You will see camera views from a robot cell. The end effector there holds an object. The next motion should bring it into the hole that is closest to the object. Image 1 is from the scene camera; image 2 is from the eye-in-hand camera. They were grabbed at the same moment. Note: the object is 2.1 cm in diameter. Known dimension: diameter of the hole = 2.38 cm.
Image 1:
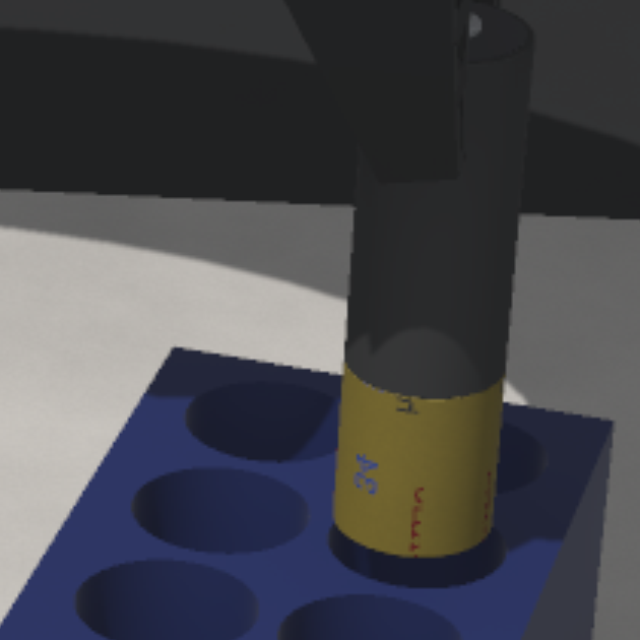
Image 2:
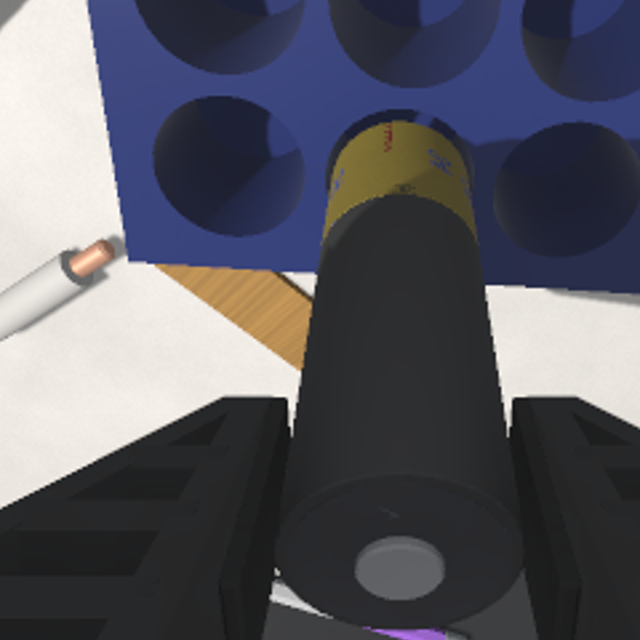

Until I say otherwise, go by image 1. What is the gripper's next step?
It's lined up and straight, so guide it straight in.
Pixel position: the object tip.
[412, 520]
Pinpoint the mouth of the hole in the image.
[417, 544]
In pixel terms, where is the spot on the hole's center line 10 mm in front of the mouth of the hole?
[422, 477]
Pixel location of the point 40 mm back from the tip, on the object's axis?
[434, 246]
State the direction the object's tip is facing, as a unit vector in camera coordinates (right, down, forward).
[-0.08, 0.86, 0.50]
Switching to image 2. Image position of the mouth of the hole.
[400, 182]
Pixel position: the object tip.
[400, 186]
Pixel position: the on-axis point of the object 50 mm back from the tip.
[400, 402]
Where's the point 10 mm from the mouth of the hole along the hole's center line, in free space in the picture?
[400, 211]
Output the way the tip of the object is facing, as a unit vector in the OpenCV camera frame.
[0.00, -0.61, 0.79]
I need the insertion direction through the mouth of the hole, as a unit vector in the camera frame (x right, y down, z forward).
[0.00, -0.61, 0.79]
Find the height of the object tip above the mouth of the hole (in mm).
3 mm
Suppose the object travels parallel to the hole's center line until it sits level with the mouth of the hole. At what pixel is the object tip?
[400, 176]
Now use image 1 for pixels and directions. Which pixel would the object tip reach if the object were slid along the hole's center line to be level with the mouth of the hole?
[410, 543]
